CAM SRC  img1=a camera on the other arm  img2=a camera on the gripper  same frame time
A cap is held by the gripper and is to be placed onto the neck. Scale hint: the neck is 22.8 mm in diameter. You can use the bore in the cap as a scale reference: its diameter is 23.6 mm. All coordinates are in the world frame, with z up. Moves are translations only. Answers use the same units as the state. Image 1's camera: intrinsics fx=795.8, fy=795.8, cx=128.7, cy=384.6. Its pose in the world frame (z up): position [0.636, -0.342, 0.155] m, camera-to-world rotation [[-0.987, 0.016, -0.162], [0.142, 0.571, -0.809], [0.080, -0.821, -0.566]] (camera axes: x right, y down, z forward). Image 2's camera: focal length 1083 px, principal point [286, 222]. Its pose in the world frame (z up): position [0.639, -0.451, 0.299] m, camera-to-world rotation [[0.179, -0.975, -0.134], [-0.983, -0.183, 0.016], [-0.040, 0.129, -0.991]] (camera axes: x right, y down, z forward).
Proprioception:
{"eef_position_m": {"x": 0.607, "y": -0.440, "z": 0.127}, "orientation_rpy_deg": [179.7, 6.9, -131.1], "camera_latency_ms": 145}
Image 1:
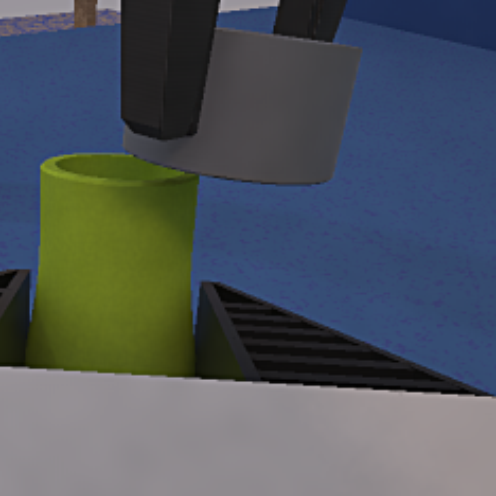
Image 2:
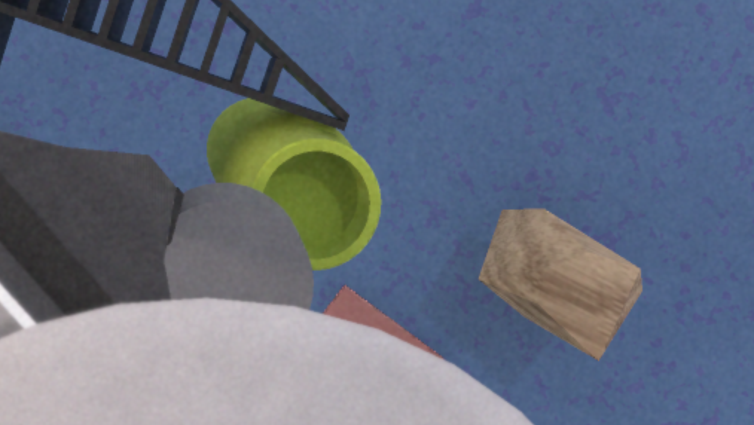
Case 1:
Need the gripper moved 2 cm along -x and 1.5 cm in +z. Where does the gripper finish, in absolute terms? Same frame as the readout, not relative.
{"x": 0.587, "y": -0.440, "z": 0.142}
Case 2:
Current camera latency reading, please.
145 ms
